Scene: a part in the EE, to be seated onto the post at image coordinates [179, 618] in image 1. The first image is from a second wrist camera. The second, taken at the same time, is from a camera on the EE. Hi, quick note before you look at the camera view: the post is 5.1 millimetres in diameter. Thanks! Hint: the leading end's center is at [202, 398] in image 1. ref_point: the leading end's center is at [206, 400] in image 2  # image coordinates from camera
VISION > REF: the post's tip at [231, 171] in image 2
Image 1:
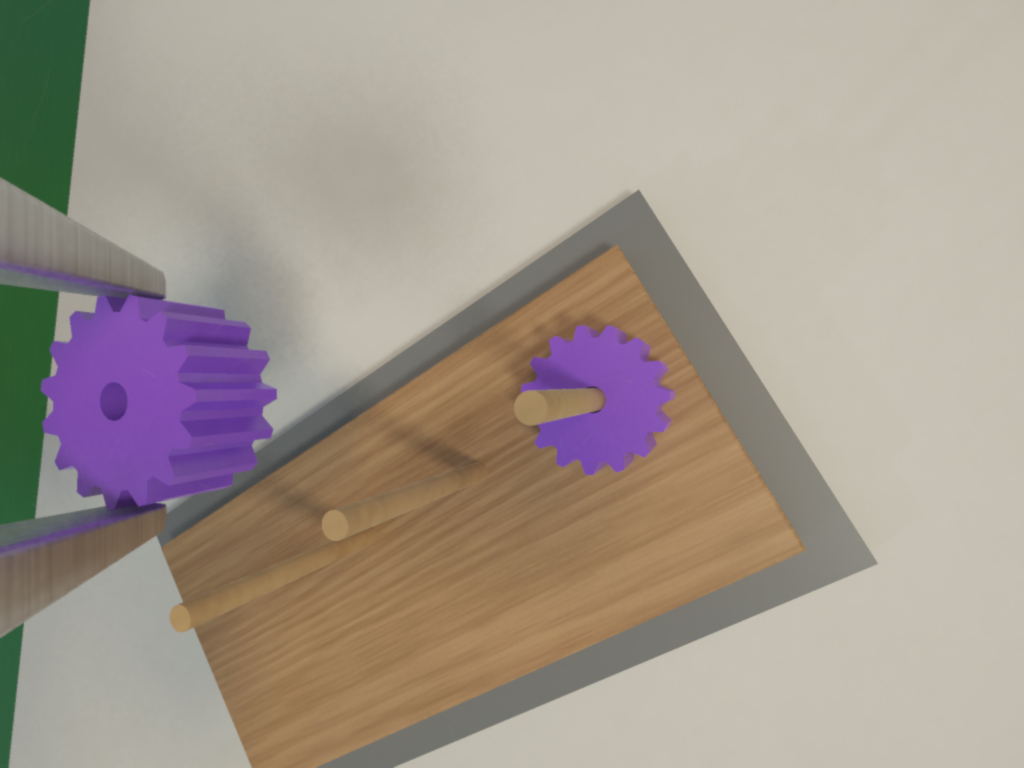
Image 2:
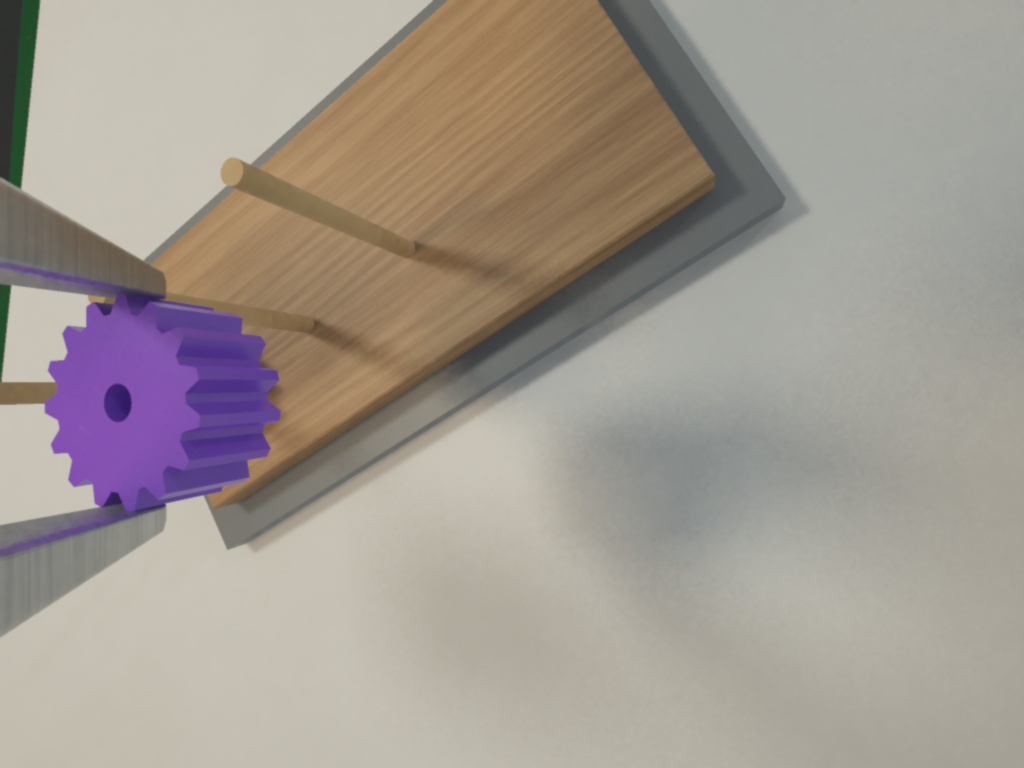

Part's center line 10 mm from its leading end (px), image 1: [151, 400]
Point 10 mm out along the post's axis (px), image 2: [182, 150]
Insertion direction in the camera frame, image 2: [0.33, 0.00, 0.94]
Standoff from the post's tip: 0.2 mm
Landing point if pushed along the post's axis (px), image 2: [207, 400]
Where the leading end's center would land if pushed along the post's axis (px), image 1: [203, 398]

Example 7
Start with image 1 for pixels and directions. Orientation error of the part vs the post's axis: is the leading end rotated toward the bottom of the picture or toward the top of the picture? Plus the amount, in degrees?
0°

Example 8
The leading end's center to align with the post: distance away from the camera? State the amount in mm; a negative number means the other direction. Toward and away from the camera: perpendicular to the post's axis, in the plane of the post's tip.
+15.5

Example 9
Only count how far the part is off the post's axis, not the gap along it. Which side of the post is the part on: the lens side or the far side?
the lens side

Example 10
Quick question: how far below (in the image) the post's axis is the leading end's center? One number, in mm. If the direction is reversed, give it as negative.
-37.7

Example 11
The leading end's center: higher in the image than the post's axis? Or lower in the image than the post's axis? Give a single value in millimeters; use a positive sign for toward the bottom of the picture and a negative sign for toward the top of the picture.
-37.7

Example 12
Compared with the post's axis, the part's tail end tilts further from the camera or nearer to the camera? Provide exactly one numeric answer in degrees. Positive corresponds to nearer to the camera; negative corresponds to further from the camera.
0
